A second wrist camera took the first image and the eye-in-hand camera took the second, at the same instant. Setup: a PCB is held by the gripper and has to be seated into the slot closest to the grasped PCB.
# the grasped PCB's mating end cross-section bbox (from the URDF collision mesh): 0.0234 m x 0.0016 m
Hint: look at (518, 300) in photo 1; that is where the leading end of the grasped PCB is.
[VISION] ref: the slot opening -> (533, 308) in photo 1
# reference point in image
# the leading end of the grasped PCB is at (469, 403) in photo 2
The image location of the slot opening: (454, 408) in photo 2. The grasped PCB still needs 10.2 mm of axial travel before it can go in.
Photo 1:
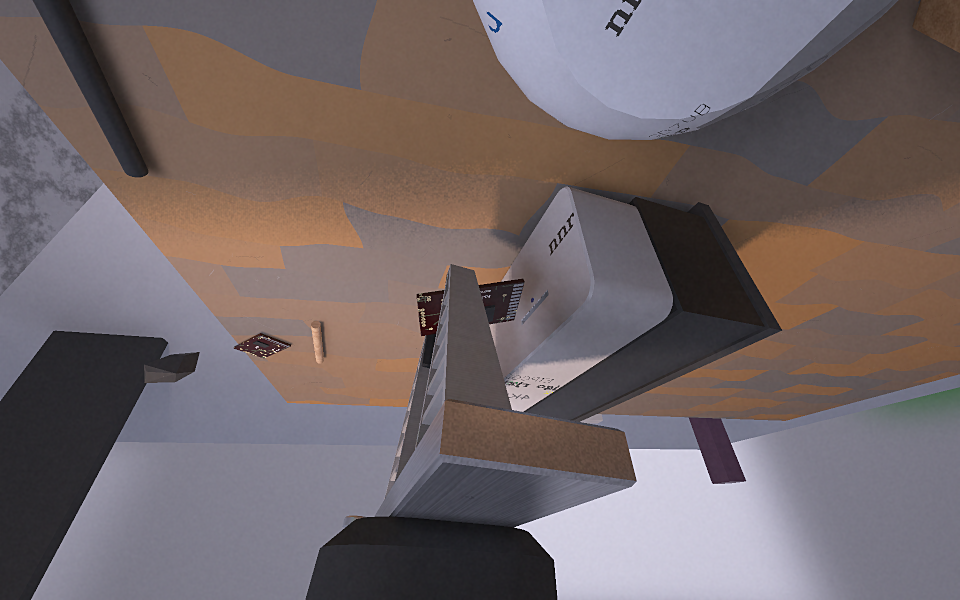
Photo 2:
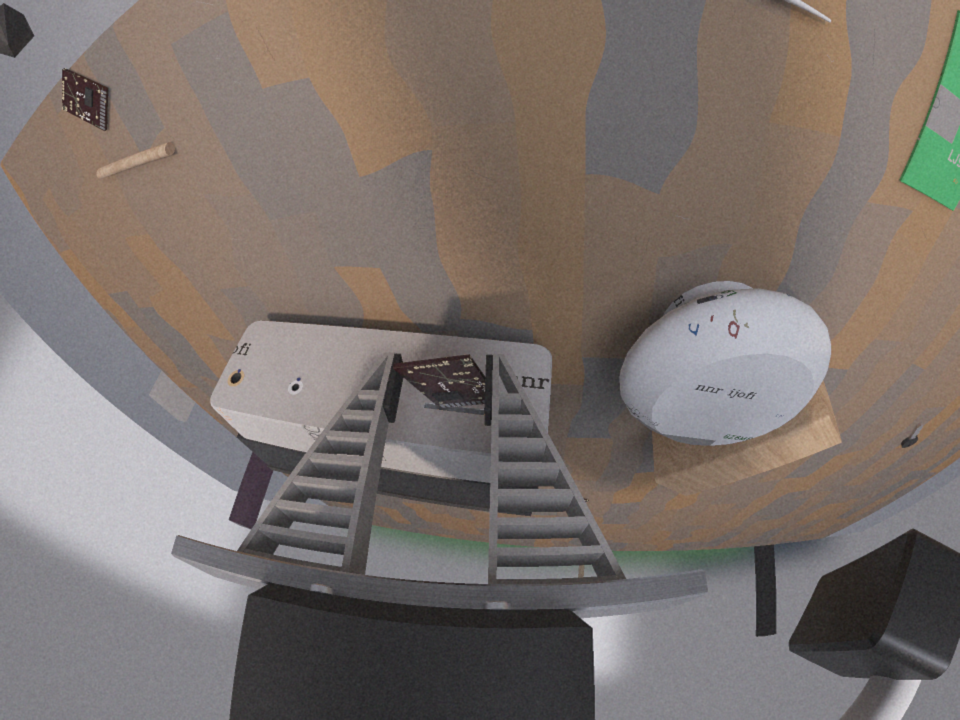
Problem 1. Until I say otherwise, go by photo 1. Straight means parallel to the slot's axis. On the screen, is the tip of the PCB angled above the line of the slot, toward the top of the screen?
Yes
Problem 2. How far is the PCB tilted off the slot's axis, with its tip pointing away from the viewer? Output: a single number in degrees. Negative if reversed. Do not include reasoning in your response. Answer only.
-3
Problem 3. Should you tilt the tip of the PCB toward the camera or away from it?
away
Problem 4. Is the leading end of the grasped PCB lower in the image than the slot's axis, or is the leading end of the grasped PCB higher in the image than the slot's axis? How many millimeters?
2.0 mm higher
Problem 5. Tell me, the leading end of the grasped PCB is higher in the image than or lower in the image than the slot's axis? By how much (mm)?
2.0 mm higher
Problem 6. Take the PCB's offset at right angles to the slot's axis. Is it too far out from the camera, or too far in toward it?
Too far in toward the camera, 7.3 mm.
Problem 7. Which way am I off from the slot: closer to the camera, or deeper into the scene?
Closer to the camera.
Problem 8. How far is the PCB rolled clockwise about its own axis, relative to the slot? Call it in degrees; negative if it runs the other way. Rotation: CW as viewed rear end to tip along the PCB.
-6
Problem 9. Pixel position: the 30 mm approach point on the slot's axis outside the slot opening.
(463, 296)
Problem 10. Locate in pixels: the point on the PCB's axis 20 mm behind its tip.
(467, 308)
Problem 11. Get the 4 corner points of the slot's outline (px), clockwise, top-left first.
(547, 290), (548, 294), (521, 324), (521, 320)
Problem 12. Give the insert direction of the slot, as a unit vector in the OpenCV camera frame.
[0.95, 0.15, 0.29]
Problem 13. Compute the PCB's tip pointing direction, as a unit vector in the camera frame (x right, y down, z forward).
[0.96, -0.15, 0.22]
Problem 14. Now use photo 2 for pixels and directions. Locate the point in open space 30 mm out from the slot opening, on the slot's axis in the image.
(446, 363)
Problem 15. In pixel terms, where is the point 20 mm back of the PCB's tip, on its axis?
(451, 383)
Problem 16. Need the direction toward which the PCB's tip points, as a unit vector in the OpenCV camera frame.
[0.27, 0.39, 0.88]
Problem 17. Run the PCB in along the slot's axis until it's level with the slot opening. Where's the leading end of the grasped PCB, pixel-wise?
(471, 416)
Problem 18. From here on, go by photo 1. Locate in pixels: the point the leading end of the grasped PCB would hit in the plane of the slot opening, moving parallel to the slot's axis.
(542, 304)
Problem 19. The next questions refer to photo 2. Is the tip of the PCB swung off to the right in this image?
Yes.
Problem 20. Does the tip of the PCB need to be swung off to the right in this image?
No.
